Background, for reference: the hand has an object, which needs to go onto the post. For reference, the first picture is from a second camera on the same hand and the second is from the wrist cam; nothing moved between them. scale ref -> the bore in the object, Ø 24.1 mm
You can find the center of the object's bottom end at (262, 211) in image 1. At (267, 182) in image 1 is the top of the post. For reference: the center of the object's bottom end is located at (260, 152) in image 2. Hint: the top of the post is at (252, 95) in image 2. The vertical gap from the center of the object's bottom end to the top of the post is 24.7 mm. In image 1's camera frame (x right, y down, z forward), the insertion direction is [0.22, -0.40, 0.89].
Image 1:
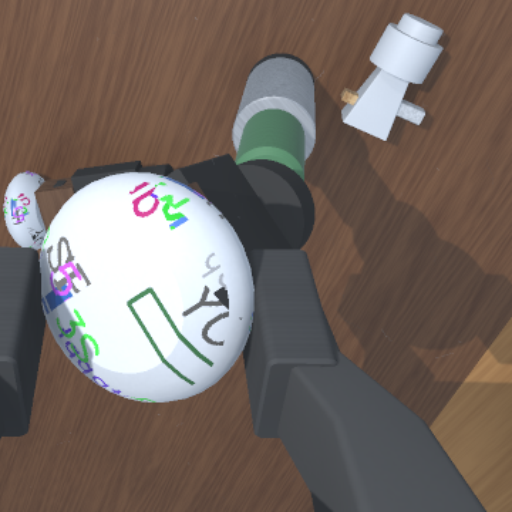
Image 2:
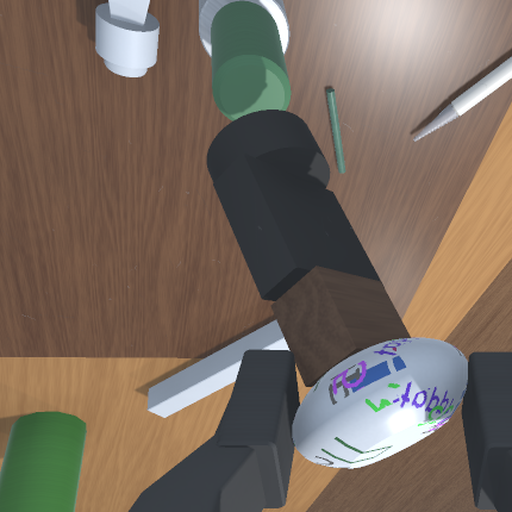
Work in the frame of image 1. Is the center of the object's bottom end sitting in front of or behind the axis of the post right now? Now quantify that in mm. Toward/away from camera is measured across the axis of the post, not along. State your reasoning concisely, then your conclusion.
Image 1: leading end at (262, 211), post at (267, 182)
Image 2: leading end at (260, 152), post at (252, 95)
Let g be the gap along the axis, d the offset away from image 1's camera, and s the offset to the right in image 1
s ≈ -0.2 mm
In image 1 it looks 7.8 mm out along the axis: 0.41 g + 0.91 d = 7.8
In image 2 it looks 14.0 mm out along the axis: 0.48 g - 0.88 d + 0.02 s = 14.0
Solving: g = 24.6 mm, d = -2.5 mm
Final answer: 2.5 mm in front
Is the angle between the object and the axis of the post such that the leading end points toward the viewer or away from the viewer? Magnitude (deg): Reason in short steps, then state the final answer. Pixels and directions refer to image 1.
Leading end at (262, 211)
50 mm back along its center line: (194, 254)
If it were straight, that would be at (247, 319)
The difference has a component of 47.4 px toward the viewer
At about 4.12 px/mm, that's 47.4 / 4.12 = 11.5 mm
Its tail end leans asin(11.5 / 50) = 13° that way, so its leading end points away from the viewer
Final answer: 13° away
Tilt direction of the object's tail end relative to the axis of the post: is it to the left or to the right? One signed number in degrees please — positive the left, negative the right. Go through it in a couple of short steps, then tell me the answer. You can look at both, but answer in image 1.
Leading end at (262, 211)
50 mm back along its center line: (194, 254)
If it were straight, that would be at (247, 319)
The difference has a component of 61.5 px to the left
At about 4.92 px/mm, that's 61.5 / 4.92 = 12.5 mm
Its tail end leans asin(12.5 / 50) = 14° that way, so its leading end points to the right
Final answer: 14
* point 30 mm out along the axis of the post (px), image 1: (261, 228)
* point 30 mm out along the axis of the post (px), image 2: (259, 155)
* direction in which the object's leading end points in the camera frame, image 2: [-0.44, -0.81, 0.39]
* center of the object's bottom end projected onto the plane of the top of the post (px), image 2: (254, 103)
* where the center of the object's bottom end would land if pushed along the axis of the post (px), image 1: (267, 175)
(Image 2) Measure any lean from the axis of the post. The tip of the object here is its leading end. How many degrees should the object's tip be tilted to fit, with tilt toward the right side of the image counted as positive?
15°
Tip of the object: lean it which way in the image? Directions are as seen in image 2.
Right
